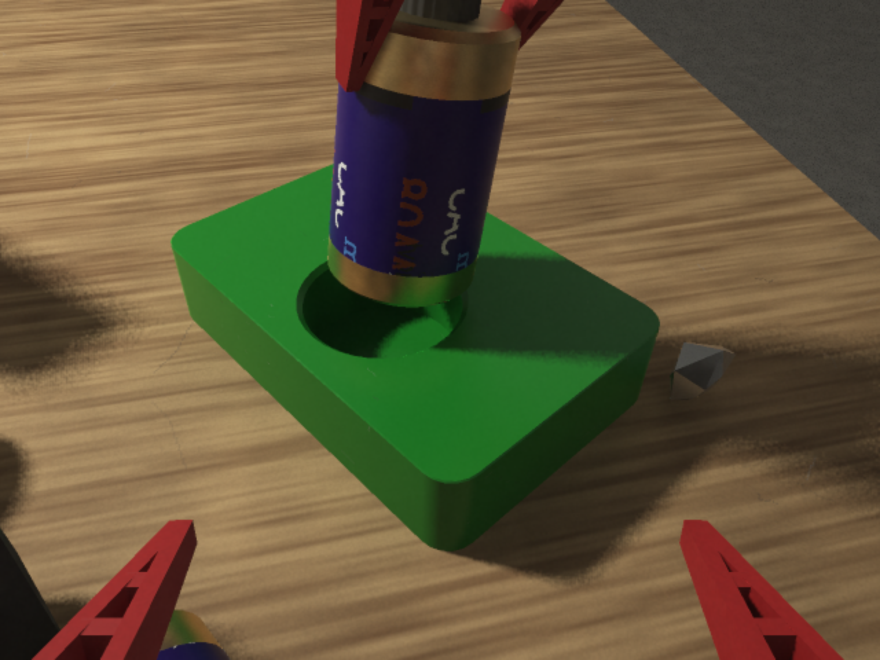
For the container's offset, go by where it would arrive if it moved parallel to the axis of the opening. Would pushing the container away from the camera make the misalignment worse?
Yes

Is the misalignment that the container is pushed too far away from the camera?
Yes

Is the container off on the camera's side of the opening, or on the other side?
the other side

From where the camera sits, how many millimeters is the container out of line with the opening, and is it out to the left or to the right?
5.2 mm, to the right

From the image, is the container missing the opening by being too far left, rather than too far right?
No

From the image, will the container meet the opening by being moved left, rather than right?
Yes

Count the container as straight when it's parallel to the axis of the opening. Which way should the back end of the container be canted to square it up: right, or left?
It should be canted left.

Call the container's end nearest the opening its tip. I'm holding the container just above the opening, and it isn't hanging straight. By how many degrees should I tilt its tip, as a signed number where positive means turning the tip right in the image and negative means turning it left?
7°

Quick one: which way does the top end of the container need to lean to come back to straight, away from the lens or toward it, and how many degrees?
Toward the lens, 7°

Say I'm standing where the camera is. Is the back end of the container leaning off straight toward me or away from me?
Away

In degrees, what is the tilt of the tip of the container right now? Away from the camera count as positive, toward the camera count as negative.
-7°
